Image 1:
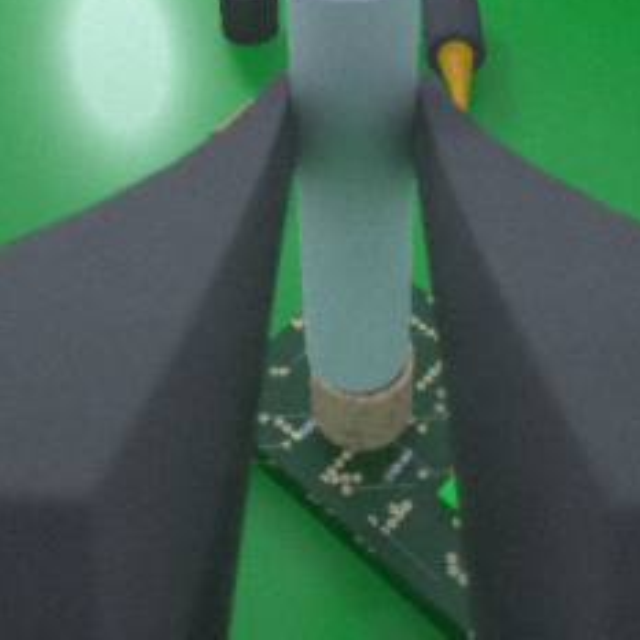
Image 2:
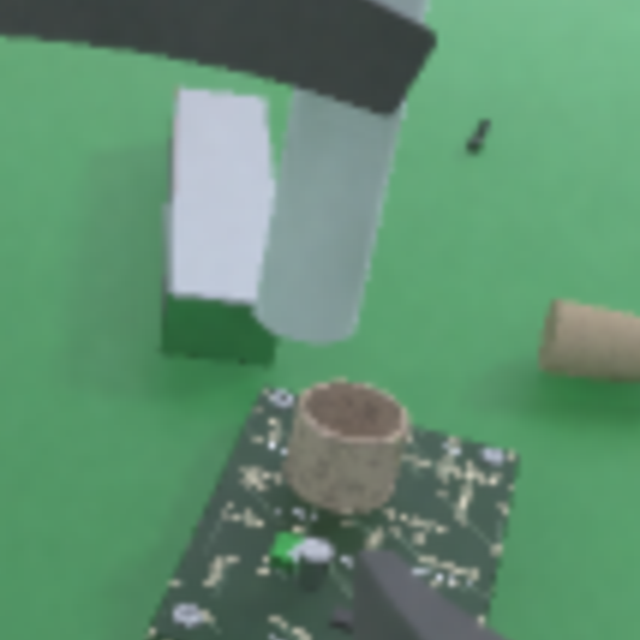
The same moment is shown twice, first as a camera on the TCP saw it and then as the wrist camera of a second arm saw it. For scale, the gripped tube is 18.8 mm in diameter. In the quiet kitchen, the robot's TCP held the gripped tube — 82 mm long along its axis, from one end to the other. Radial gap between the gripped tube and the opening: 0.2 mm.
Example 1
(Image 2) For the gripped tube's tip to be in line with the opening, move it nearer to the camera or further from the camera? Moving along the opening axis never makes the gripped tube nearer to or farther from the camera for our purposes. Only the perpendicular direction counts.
further

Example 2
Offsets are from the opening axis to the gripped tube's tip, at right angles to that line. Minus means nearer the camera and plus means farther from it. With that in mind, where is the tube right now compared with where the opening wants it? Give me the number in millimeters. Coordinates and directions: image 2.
-7.8 mm
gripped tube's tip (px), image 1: (357, 346)
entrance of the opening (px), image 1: (362, 355)
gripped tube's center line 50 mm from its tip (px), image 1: (354, 138)
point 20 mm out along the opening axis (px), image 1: (363, 290)
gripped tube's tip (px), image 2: (305, 316)
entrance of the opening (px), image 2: (354, 411)
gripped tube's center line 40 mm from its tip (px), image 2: (346, 111)
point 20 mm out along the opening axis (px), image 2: (375, 322)
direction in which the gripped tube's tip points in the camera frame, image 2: [-0.10, 0.84, 0.54]
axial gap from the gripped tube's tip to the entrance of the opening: 22.6 mm
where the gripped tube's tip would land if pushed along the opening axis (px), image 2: (283, 418)
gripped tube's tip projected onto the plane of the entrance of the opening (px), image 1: (356, 420)
